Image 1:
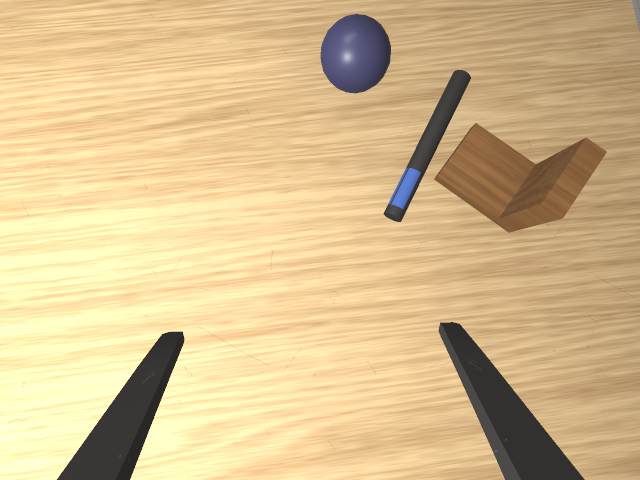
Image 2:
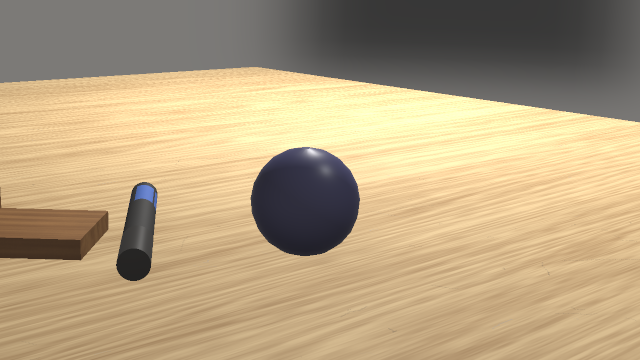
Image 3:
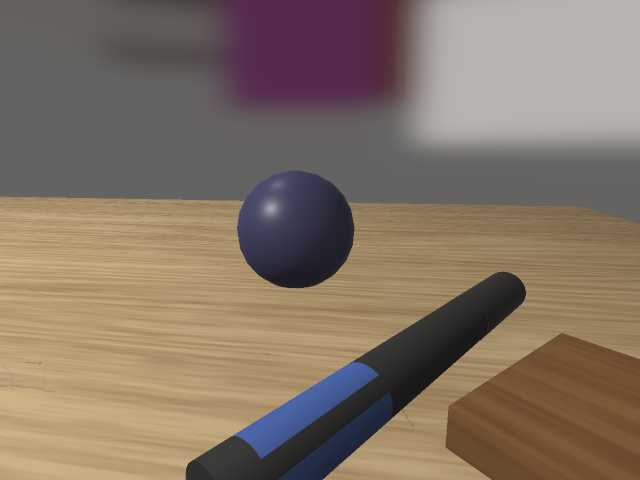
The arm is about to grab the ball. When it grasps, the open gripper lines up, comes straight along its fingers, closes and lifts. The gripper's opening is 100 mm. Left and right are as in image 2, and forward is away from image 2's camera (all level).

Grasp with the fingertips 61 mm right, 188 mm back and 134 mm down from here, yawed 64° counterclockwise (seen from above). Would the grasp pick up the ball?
No
